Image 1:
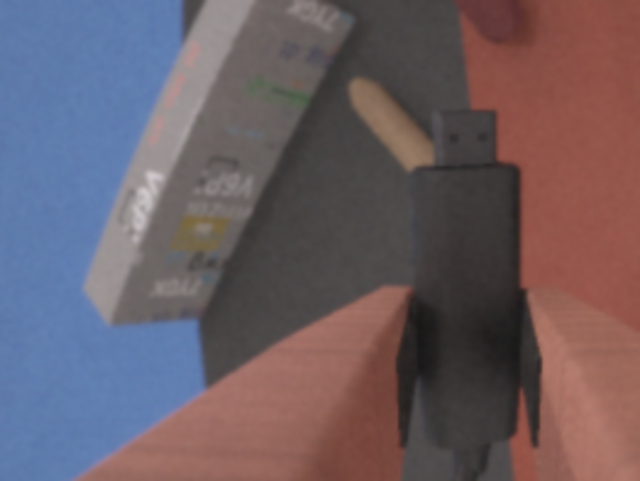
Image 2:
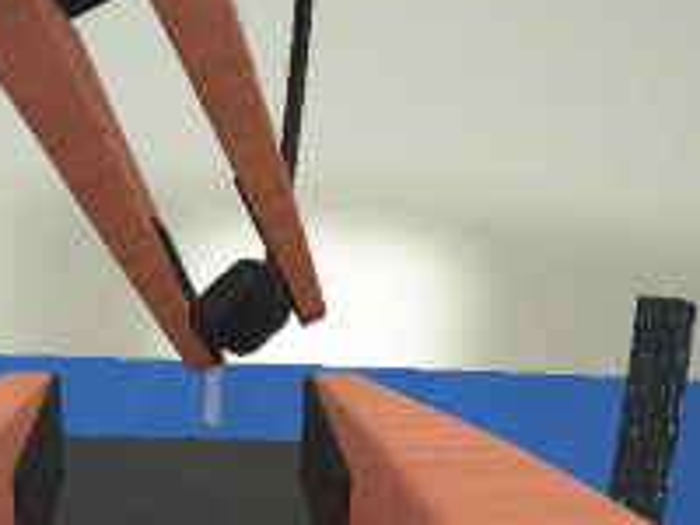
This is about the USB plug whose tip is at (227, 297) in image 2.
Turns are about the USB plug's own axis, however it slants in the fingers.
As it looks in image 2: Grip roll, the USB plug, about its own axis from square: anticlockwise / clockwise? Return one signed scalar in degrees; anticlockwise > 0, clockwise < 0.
18
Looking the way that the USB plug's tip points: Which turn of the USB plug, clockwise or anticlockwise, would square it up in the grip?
Anticlockwise
